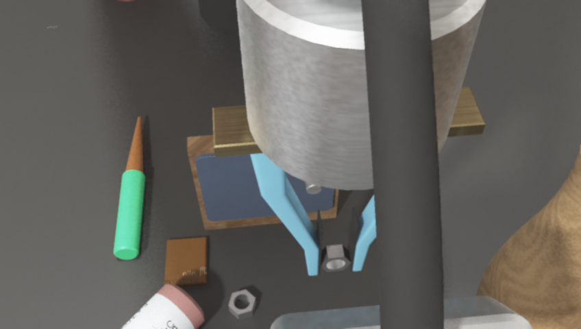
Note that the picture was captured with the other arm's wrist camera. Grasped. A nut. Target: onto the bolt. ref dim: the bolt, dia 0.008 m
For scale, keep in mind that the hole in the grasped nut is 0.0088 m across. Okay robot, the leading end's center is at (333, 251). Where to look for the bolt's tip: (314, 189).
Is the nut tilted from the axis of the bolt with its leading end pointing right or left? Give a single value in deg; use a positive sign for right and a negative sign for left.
0

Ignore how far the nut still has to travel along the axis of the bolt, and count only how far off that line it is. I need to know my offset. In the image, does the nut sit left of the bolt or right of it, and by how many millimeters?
Right of it, 4.3 mm

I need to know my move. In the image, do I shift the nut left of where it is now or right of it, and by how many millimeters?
Left of it, 4.3 mm

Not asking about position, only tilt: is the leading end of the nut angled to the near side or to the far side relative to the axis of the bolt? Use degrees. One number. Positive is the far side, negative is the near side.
0

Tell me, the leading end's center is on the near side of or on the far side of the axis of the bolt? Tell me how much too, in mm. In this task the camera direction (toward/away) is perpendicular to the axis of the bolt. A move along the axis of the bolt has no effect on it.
far side, 1.0 mm
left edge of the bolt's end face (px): (306, 191)
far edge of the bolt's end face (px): (314, 194)
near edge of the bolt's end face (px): (313, 185)
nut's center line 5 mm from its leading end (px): (335, 261)
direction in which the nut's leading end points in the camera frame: [-0.11, -0.77, 0.63]
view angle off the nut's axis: 60 degrees
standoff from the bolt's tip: 36.4 mm
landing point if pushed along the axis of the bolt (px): (322, 189)
